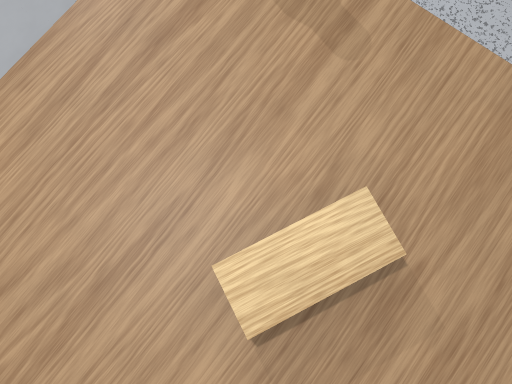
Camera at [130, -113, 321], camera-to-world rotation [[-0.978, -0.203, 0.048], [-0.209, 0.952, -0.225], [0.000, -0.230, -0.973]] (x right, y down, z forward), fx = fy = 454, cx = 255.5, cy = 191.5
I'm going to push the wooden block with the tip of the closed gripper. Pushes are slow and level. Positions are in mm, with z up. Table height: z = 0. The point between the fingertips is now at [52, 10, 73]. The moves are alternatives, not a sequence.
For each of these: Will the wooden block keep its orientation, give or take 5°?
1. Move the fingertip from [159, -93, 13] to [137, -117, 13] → Yes
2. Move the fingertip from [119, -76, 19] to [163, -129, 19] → No
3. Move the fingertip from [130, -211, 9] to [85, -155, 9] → No
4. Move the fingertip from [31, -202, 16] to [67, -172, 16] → Yes
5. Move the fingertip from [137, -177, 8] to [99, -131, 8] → No
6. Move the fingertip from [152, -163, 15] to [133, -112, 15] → No
